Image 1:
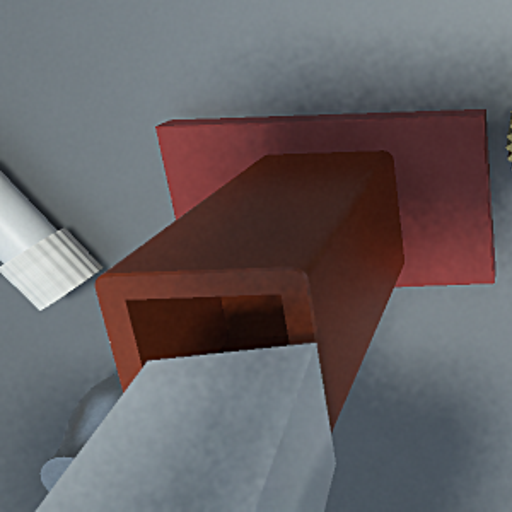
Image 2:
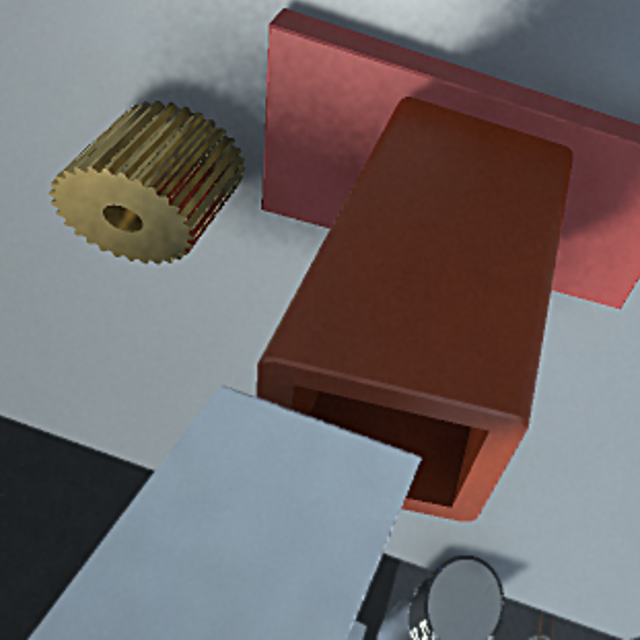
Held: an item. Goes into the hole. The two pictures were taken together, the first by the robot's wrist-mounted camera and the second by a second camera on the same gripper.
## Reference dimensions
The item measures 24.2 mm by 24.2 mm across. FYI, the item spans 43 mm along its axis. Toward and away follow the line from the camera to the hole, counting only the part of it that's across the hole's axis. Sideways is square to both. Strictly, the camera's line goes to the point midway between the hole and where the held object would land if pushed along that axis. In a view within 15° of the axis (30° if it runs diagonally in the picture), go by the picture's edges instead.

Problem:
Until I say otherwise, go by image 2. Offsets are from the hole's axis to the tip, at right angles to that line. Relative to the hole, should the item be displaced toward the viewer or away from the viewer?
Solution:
Away from the viewer
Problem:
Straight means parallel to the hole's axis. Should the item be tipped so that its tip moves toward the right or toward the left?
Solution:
Its tip should move toward the left.
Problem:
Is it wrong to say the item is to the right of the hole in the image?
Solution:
Yes
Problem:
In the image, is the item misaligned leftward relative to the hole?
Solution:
Yes
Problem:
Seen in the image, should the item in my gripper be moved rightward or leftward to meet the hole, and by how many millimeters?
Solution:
Rightward, 7.5 mm
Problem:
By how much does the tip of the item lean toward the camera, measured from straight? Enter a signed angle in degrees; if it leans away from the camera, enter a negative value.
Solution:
-2°
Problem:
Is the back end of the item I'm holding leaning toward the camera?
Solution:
Yes.
